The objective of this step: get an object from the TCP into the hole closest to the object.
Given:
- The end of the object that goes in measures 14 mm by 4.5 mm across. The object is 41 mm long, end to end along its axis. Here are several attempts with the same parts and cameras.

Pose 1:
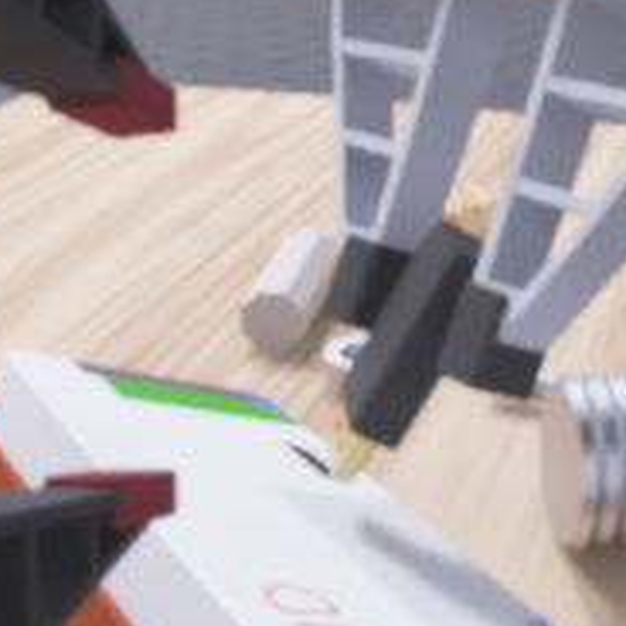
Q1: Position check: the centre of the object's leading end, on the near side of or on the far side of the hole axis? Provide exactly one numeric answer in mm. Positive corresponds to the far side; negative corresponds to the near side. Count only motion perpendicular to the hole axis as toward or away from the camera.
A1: -21

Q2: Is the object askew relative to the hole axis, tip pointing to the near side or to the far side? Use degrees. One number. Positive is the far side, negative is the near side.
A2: 8.5

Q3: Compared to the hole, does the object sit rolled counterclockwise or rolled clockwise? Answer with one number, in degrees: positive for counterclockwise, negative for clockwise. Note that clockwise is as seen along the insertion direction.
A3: -26.2

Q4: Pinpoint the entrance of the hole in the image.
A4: [313, 461]

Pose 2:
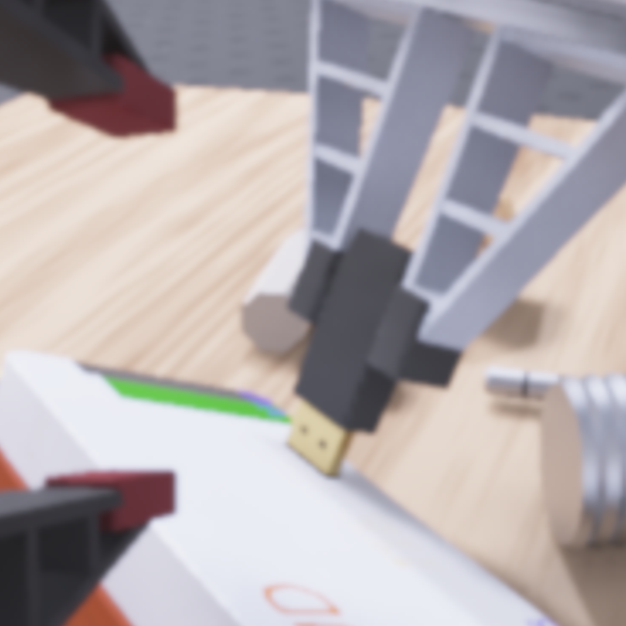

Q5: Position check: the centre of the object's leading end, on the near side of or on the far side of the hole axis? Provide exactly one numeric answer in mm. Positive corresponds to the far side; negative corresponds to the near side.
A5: 0

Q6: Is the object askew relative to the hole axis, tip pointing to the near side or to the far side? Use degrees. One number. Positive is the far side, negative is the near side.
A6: 0.0

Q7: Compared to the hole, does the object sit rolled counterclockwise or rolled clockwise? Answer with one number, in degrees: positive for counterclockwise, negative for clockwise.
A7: 0.0

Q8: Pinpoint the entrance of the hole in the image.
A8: [313, 461]

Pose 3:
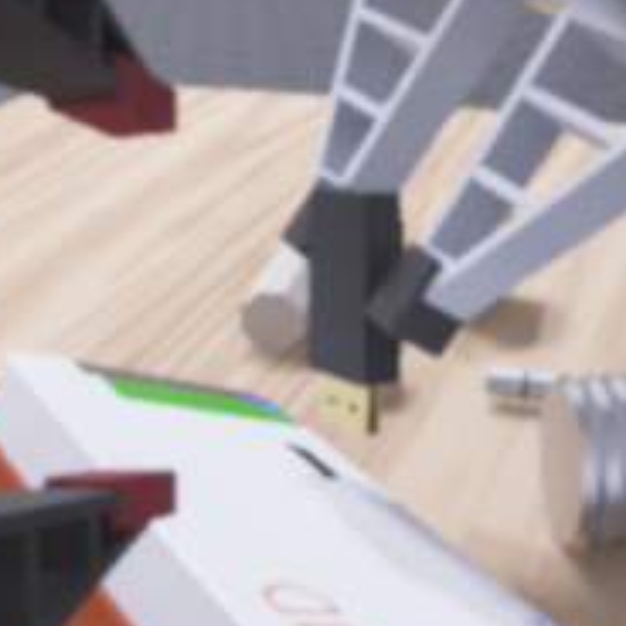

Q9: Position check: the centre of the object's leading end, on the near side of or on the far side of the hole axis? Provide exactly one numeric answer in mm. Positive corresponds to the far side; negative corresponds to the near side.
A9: -3

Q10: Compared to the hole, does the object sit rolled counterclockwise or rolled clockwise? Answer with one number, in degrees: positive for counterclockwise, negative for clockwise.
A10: -0.8

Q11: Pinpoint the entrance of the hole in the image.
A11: [313, 461]
